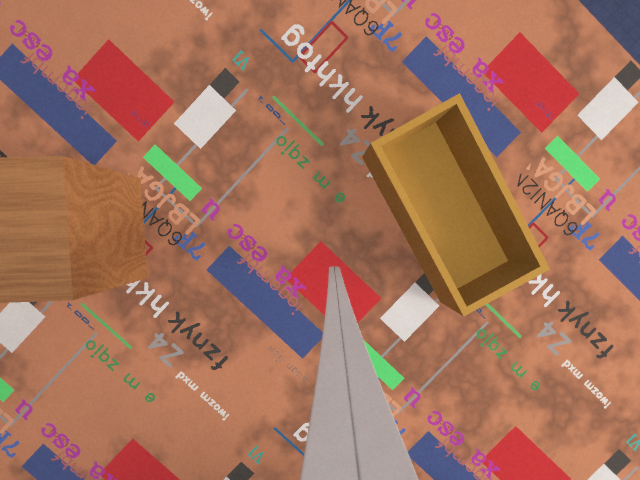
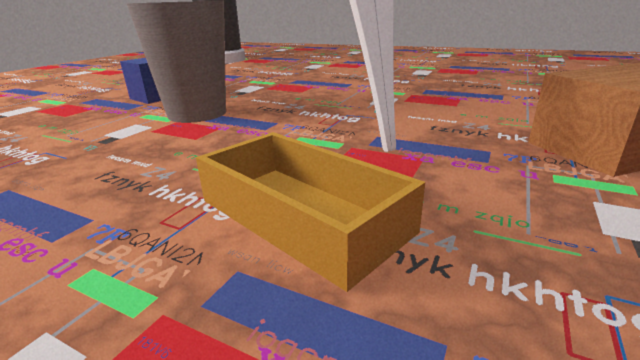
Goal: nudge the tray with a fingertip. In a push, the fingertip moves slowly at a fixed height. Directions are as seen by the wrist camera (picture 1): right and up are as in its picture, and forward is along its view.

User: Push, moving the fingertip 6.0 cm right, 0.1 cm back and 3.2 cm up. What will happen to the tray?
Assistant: It slides along with almost no turn.
